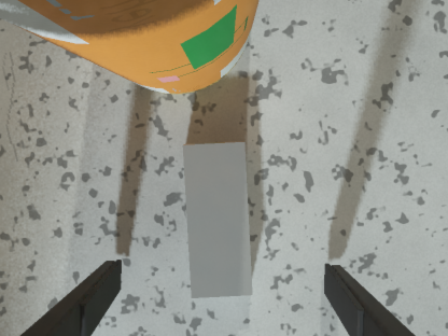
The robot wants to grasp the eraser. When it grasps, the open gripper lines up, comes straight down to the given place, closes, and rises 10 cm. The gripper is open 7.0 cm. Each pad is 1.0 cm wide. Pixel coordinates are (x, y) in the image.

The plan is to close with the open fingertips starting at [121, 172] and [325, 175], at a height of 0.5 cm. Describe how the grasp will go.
It's held firmly, and lifts cleanly.
